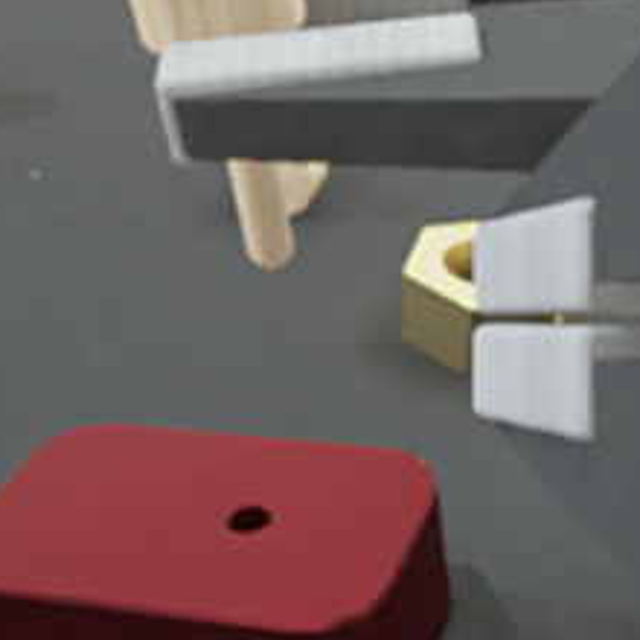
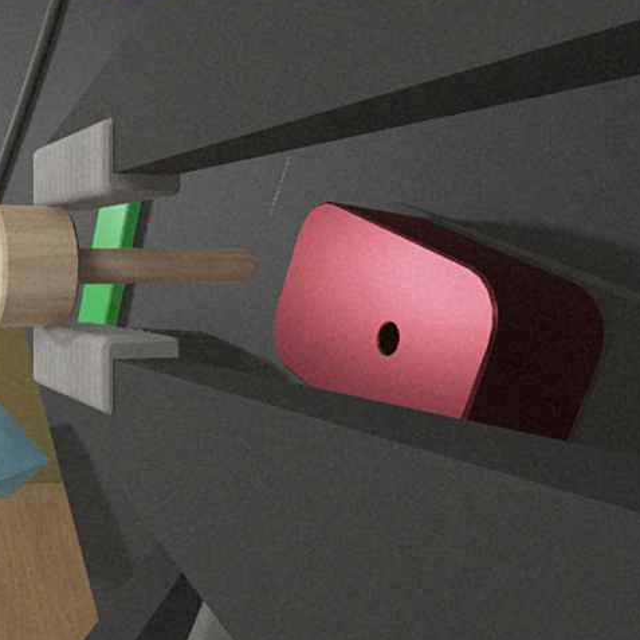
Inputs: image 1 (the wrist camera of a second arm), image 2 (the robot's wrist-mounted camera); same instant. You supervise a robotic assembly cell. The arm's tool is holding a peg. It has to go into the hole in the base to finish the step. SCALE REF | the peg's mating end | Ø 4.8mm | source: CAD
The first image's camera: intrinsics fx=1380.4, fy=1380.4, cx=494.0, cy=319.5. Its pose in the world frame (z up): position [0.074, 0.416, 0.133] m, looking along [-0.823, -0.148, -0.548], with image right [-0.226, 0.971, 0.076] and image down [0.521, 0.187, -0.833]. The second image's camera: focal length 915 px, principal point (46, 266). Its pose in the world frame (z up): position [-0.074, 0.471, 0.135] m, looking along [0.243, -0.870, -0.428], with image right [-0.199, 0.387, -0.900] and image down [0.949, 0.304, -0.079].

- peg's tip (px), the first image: (274, 263)
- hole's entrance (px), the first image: (249, 518)
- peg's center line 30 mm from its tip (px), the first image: (221, 12)
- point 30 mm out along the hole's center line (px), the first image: (199, 293)
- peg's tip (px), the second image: (255, 266)
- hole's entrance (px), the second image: (388, 338)
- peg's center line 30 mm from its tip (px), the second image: (52, 266)
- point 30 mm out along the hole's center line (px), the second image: (216, 316)
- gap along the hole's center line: 28.6 mm
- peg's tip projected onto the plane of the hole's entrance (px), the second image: (423, 291)
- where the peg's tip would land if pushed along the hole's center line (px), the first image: (313, 471)
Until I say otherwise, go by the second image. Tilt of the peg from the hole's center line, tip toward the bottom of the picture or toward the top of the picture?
up
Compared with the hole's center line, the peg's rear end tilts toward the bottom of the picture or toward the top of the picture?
down
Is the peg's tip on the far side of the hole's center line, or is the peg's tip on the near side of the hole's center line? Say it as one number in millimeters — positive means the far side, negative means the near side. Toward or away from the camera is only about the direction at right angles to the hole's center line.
-6.7
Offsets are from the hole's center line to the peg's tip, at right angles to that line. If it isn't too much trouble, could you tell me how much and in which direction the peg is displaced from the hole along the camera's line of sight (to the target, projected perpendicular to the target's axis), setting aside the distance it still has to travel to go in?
6.7 mm toward the camera
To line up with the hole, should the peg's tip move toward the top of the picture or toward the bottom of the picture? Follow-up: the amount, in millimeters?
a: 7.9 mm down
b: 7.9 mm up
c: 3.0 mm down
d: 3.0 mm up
a
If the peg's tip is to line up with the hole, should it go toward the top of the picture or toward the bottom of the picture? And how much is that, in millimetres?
down, 7.9 mm
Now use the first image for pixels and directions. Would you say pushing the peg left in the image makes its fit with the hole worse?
No
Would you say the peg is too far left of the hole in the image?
No
